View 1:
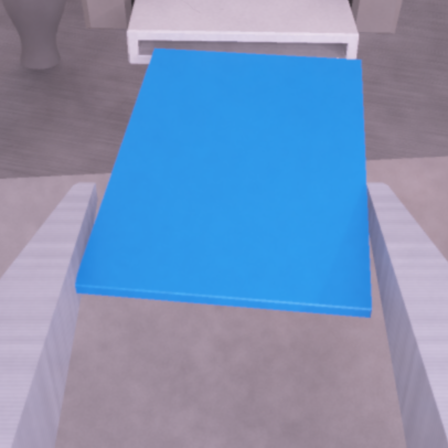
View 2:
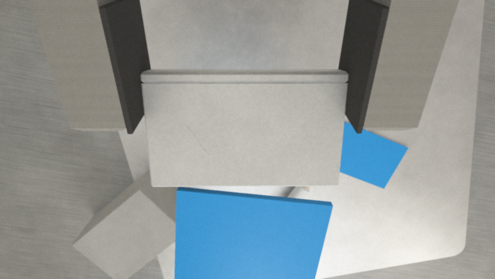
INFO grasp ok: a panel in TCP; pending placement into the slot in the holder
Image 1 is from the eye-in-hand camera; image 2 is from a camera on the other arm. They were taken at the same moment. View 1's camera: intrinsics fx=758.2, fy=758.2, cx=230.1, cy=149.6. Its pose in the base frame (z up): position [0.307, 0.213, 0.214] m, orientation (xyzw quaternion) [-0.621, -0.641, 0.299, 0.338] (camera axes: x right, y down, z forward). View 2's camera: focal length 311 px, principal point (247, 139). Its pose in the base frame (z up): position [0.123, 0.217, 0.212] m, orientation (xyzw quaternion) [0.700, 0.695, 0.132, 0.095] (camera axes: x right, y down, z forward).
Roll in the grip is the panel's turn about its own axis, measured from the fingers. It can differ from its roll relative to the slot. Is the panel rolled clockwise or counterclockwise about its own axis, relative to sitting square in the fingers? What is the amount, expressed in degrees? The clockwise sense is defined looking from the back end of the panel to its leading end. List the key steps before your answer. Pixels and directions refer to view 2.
Across its leading end, its midline runs from (177, 187) to (332, 203)
Square in the fingers, that would run from (177, 188) to (332, 203)
So it's rolled about 0°
=> 0 degrees
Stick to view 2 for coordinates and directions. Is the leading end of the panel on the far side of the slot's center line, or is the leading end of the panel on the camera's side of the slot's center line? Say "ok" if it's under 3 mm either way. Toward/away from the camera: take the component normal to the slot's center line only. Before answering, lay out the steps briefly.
View 2: leading end at (255, 195), slot at (245, 180)
View 1: leading end at (256, 57), slot at (242, 49)
Let g be the gap along the axis, d the offset away from view 2's camera, and s the offset to the right in view 2
s ≈ 2.9 mm
In view 2 it looks 4.2 mm out along the axis: 0.91 g - 0.42 d + 0.01 s = 4.2
In view 1 it looks 1.7 mm out along the axis: 0.46 g + 0.89 d + 0.03 s = 1.7
Solving: g = 4.4 mm, d = -0.4 mm
=> ok
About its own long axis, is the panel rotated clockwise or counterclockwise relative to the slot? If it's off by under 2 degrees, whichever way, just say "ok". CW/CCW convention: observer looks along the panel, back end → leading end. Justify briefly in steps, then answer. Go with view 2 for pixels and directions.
Across its leading end, its midline runs from (177, 187) to (332, 203)
Matched to the slot, that would run from (177, 188) to (332, 202)
So it's rolled about 1° counterclockwise
=> ok
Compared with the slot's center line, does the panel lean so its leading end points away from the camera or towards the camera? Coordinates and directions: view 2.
Towards
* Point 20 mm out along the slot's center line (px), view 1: (243, 97)
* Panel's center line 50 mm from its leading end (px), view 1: (231, 225)
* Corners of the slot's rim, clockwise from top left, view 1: (137, 40), (347, 43), (345, 58), (138, 55)
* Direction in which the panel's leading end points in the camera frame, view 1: [0.11, -0.64, 0.76]
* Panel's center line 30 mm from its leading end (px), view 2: (244, 276)
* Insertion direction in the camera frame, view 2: [0.00, -0.96, -0.29]
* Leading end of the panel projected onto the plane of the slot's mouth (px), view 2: (255, 181)
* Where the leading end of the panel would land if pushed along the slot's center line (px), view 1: (256, 47)
